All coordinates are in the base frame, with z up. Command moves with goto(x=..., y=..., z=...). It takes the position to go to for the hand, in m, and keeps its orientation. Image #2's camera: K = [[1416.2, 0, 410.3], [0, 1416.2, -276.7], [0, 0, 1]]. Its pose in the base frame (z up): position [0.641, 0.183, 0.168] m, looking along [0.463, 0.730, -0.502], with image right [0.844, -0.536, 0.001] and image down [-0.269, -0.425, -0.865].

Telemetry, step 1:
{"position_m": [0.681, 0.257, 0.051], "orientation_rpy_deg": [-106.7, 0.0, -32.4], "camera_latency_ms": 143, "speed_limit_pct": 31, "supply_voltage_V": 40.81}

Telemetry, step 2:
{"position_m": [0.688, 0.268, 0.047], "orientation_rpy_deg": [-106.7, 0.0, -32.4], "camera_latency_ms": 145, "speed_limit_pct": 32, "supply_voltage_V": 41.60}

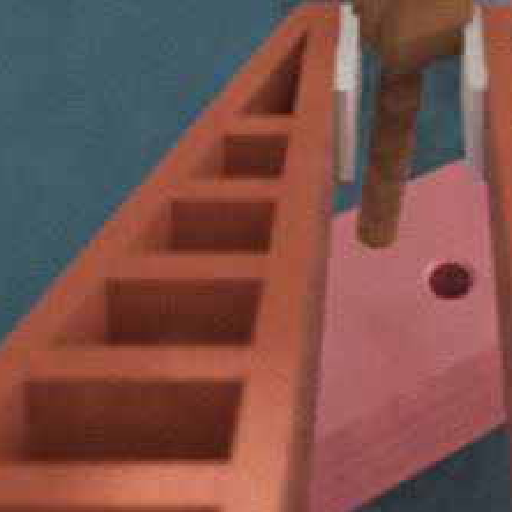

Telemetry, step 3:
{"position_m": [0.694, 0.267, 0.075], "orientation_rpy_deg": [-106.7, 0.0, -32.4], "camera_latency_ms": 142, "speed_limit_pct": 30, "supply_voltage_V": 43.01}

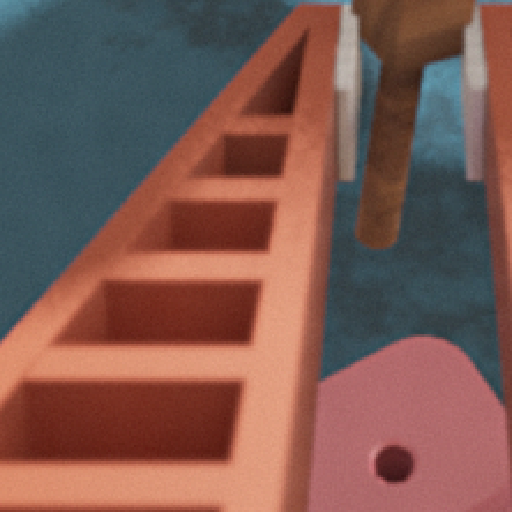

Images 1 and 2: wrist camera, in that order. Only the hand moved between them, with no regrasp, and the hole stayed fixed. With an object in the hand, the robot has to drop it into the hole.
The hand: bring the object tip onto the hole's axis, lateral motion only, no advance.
goto(x=0.694, y=0.265, z=0.075)

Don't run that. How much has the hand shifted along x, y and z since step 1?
[0.013, 0.010, 0.024]

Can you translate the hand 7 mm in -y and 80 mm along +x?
goto(x=0.774, y=0.260, z=0.075)
